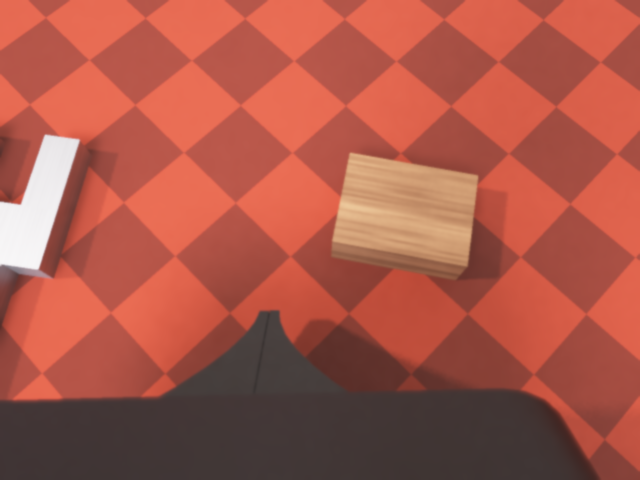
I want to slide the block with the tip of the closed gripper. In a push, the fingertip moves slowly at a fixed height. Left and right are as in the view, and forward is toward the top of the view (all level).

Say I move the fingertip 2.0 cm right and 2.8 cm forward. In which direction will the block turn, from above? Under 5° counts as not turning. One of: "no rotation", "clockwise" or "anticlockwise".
clockwise

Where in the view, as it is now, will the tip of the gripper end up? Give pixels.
[358, 222]

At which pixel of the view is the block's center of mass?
[403, 217]

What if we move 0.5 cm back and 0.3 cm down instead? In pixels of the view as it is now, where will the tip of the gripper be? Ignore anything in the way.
[271, 361]
